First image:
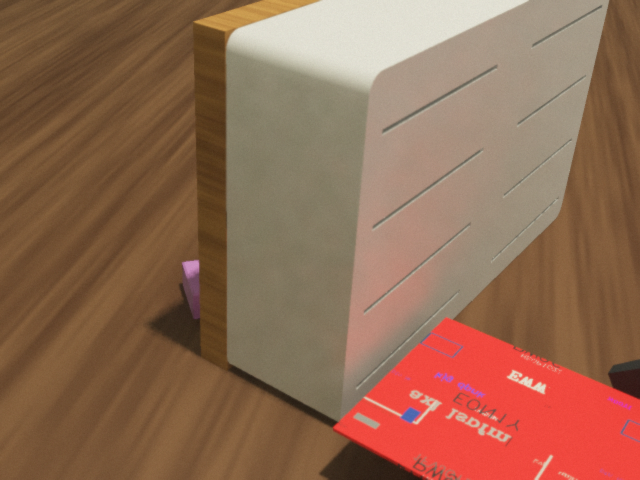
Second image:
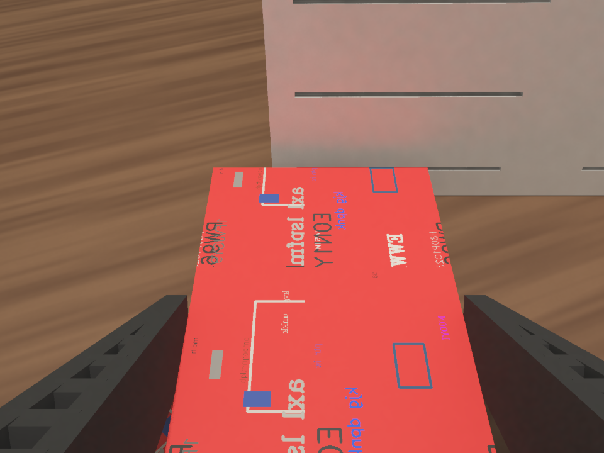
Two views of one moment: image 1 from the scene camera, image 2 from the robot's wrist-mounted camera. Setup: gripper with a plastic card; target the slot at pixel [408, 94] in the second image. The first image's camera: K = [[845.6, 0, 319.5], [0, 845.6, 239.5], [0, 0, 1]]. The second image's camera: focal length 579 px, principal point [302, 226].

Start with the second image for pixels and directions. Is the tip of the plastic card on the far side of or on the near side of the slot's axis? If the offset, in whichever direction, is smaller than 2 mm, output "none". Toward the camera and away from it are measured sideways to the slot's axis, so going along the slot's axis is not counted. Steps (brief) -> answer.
The second image: tip at [320, 168], slot at [408, 94]
The first image: tip at [394, 368], slot at [422, 264]
Let g be the gap along the axis, d the offset away from the second image's camera, and s the offset to the right in the second image
s ≈ -23.3 mm
In the second image it looks 12.3 mm out along the axis: 0.55 g + 0.83 d + 0.12 s = 12.3
In the first image it looks 3.4 mm out along the axis: 0.93 g + 0.25 d + 0.27 s = 3.4
Solving: g = 6.7 mm, d = 13.7 mm
So: Far side

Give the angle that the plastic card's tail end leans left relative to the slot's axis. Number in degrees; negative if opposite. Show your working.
Tip at [320, 168]
50 mm back along its center line: [326, 334]
If it were straight, that would be at [323, 334]
The difference has a component of 3.0 px right
At about 5.18 px/mm, that's 3.0 / 5.18 = 0.6 mm
Its tail end leans asin(0.6 / 50) = 1° that way, so its tip points left
So: -1
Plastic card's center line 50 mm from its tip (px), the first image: [591, 461]
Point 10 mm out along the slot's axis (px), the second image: [413, 118]
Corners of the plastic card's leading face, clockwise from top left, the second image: [219, 167], [421, 167], [421, 169], [219, 169]
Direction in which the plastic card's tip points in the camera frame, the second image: [0.00, -0.71, 0.71]
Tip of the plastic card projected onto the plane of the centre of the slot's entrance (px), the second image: [320, 152]
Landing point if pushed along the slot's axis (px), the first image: [372, 357]

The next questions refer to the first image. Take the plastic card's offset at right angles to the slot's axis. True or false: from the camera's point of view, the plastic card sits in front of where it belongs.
True

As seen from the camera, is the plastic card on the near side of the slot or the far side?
near
